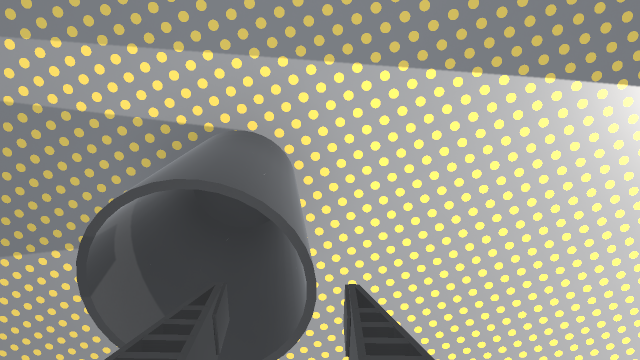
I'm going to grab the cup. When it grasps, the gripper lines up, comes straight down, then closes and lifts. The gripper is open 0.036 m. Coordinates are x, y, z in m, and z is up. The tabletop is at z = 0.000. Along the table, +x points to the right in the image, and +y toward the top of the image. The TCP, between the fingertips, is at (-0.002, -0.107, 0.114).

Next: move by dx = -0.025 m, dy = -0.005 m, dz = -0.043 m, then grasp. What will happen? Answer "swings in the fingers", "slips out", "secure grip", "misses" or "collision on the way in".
collision on the way in
